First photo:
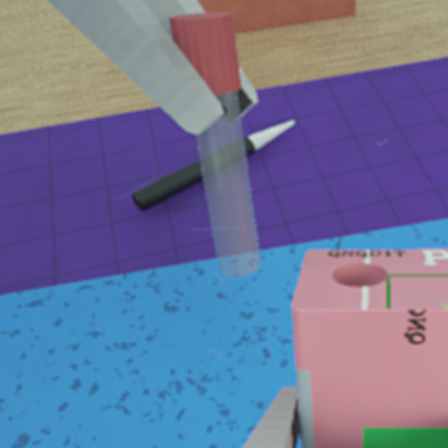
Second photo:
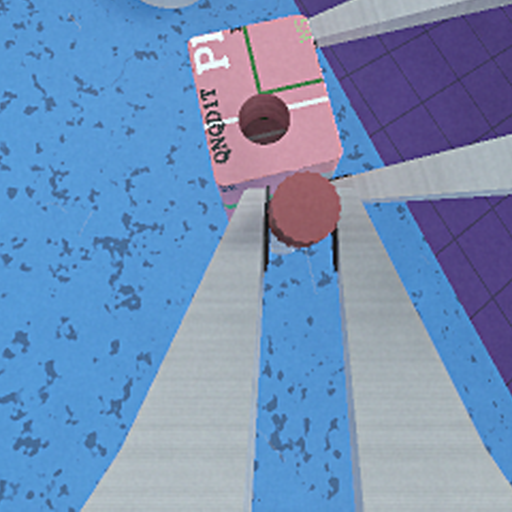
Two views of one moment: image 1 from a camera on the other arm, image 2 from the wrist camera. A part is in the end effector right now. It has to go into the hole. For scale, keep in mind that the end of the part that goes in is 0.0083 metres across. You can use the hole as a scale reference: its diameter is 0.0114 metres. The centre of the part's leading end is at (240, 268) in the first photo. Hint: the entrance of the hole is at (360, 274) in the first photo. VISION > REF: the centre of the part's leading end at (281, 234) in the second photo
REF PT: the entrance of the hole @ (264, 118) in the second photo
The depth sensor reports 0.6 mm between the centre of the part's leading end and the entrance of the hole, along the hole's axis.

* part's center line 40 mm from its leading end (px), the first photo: (208, 66)
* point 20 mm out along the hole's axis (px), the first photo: (358, 178)
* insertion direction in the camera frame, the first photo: [0.00, 0.92, 0.40]
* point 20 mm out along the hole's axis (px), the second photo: (264, 93)
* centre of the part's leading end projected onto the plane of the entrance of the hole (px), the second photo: (281, 234)
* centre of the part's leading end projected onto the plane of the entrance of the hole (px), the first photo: (240, 270)
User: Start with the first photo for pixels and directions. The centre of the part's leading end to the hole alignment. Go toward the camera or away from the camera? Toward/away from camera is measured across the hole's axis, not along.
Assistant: toward
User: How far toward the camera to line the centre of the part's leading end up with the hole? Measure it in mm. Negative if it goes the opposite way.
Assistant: 5.3
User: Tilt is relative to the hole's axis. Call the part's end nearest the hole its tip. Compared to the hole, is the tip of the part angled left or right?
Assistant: Right.
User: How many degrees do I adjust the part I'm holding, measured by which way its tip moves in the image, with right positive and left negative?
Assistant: -3°
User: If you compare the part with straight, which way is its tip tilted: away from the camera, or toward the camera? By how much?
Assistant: Away from the camera, 2 degrees
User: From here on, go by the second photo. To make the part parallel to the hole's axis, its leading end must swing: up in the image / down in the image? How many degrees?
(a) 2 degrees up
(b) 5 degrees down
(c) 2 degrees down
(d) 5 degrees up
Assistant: c
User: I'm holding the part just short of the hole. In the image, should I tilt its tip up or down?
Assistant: Down
